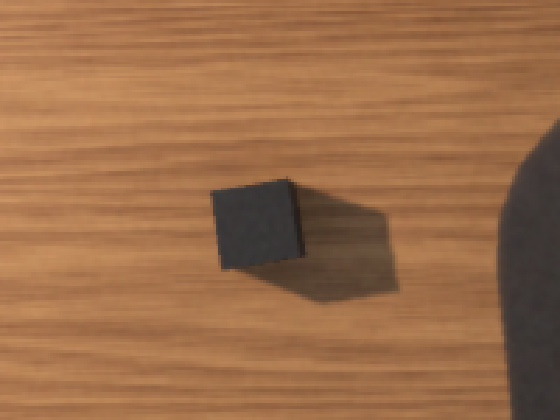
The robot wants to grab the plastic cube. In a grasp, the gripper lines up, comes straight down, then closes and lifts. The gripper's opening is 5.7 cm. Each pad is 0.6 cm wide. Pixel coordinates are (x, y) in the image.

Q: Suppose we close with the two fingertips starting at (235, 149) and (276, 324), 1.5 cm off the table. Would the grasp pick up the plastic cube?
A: Yes.
